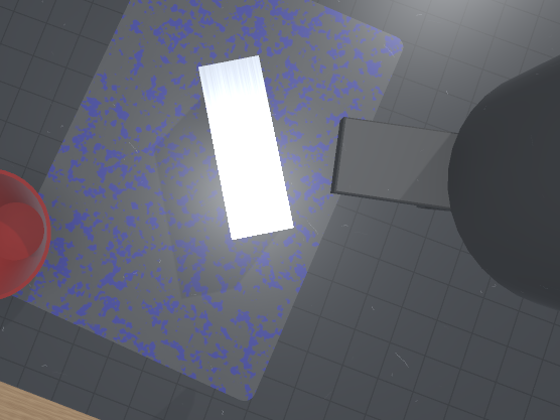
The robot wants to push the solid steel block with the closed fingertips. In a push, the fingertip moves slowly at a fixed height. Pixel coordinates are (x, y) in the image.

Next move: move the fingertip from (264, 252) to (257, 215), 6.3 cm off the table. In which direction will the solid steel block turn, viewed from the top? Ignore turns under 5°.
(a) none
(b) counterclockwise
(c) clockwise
a
